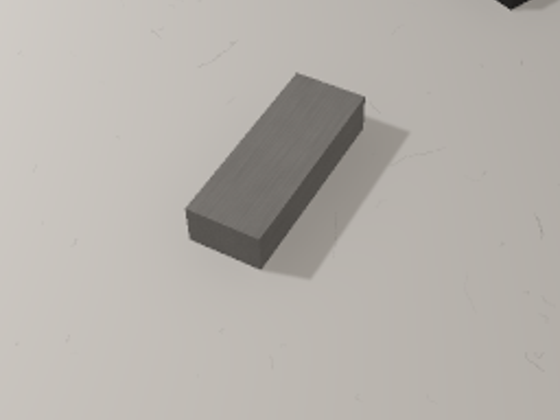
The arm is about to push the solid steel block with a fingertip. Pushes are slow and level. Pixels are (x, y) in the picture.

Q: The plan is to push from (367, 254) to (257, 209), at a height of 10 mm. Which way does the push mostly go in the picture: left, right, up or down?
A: left

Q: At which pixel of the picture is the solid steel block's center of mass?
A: (279, 166)

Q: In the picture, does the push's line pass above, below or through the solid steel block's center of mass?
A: Below it

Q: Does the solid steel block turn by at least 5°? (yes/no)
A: yes
